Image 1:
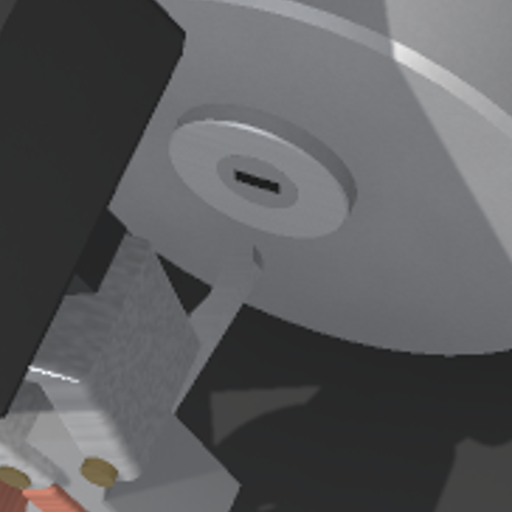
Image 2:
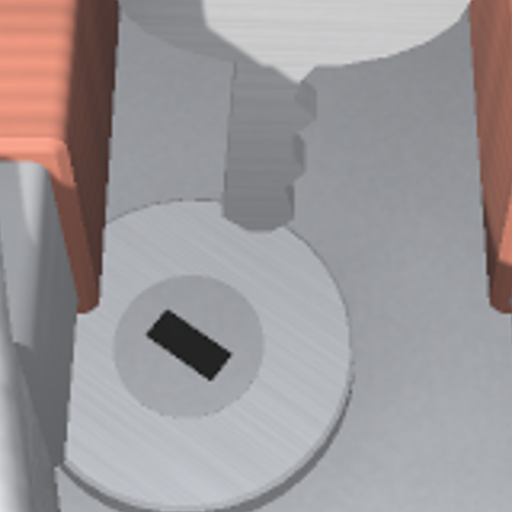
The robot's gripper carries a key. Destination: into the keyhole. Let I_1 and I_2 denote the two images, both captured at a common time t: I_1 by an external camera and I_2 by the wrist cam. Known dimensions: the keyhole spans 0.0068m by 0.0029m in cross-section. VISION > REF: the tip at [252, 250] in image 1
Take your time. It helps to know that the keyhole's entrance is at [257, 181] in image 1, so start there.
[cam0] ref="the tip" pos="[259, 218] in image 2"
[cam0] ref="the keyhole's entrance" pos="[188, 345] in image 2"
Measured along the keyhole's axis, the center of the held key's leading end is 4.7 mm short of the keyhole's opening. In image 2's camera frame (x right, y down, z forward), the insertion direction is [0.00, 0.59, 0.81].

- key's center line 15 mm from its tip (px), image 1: [201, 332]
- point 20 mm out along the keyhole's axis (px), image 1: [202, 300]
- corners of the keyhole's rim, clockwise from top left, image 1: [233, 169], [279, 183], [280, 194], [235, 180]
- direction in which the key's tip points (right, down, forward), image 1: [0.47, -0.71, 0.52]
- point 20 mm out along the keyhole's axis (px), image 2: [175, 232]
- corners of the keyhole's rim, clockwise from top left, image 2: [166, 308], [233, 354], [211, 382], [144, 335]
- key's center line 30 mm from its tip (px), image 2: [281, 54]
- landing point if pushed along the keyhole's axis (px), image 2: [260, 243]
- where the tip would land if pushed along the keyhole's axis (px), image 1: [265, 222]
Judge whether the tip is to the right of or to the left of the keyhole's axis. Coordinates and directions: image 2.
right
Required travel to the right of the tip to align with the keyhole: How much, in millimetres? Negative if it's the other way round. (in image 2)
-7
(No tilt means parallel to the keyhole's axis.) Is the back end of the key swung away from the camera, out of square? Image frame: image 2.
No
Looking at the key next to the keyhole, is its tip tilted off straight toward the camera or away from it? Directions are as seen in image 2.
Its tip is tilted off away from the camera.
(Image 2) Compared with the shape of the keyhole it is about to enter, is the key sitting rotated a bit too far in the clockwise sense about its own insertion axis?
No
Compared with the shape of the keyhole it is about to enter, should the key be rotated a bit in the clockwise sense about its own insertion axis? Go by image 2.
Yes
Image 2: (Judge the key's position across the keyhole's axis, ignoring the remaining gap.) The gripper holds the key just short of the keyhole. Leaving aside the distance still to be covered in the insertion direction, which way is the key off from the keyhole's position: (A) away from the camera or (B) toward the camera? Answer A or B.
A
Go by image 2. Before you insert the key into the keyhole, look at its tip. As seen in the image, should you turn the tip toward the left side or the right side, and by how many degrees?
The right side, 3.3 degrees
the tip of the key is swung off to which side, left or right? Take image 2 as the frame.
left
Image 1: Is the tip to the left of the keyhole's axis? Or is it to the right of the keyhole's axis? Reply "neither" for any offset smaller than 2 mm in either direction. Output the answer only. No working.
right
